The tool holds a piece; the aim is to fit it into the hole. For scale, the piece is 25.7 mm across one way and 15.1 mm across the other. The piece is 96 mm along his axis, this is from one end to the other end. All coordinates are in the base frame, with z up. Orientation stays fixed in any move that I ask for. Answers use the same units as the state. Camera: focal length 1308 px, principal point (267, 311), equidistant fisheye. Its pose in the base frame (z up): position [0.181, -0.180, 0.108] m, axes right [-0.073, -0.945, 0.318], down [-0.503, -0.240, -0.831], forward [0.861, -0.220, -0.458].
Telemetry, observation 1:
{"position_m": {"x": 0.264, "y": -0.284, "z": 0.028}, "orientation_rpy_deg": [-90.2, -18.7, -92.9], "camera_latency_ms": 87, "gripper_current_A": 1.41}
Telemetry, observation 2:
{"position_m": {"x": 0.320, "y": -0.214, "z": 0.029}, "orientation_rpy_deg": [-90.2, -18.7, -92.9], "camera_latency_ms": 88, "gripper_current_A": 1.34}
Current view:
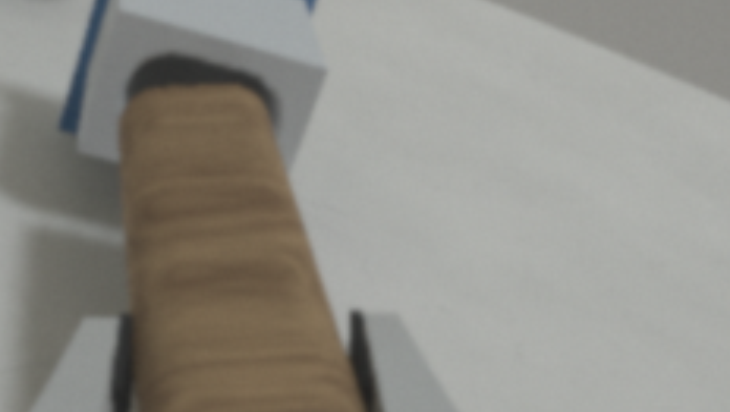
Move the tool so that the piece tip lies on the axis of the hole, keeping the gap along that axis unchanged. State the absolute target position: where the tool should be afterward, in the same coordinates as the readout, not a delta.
{"x": 0.320, "y": -0.216, "z": 0.029}
